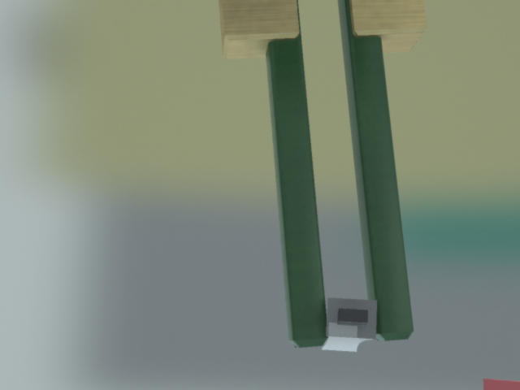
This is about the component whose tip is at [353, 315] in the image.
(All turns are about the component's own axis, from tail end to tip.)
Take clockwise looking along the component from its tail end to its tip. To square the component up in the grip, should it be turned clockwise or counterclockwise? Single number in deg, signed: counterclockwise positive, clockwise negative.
-8
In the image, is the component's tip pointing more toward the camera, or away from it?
toward
